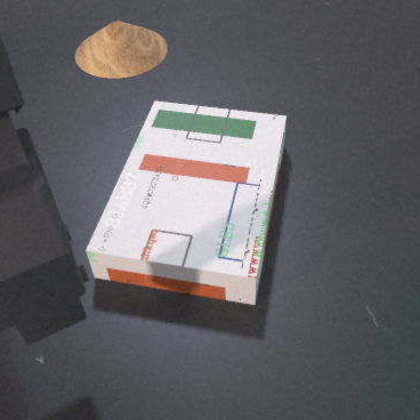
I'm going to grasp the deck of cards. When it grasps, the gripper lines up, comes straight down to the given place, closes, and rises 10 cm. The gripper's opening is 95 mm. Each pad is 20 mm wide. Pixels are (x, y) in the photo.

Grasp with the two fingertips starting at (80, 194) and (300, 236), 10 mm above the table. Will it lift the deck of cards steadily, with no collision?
Yes.
